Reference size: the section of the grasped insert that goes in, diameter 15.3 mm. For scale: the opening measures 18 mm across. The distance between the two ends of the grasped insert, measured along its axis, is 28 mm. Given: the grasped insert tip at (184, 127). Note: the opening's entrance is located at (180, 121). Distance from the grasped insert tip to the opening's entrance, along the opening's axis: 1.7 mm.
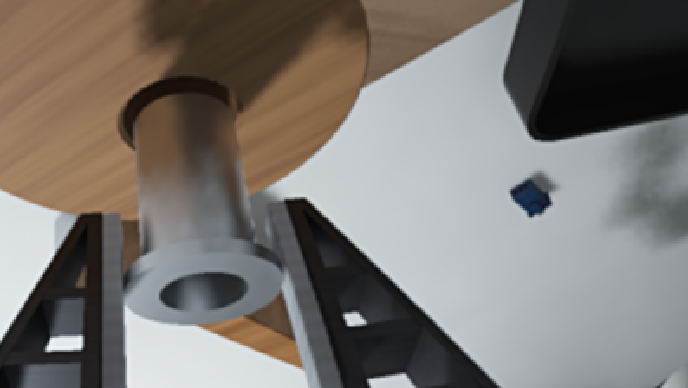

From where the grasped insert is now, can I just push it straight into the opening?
Yes. It's lined up and straight, so guide it straight in.
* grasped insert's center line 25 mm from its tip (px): (201, 274)
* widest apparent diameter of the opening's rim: 116 px
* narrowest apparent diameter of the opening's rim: 76 px
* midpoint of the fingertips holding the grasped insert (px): (194, 219)
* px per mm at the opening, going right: 6.5
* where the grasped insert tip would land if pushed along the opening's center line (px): (183, 119)
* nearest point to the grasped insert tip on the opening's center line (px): (181, 129)
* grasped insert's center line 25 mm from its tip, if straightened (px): (201, 274)
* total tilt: 0.0°
